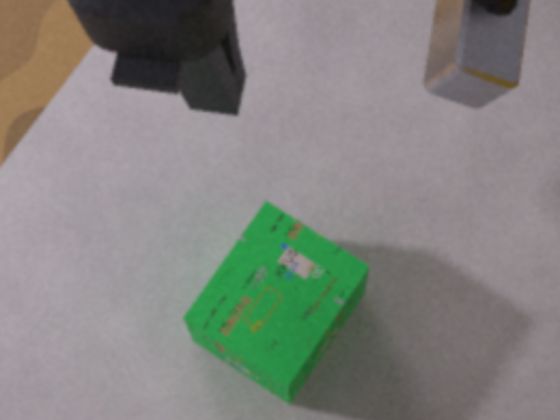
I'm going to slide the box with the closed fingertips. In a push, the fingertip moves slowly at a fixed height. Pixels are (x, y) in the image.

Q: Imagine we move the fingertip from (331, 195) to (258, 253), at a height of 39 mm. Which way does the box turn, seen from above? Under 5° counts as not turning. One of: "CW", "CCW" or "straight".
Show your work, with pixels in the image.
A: In the image, it goes mostly left.
The center of mass is at (278, 305). Projected to the push's height, it's at (277, 297).
The push's line passes above the center of mass.
Pushing left, above the center of mass, turns it counterclockwise.
Answer: CCW
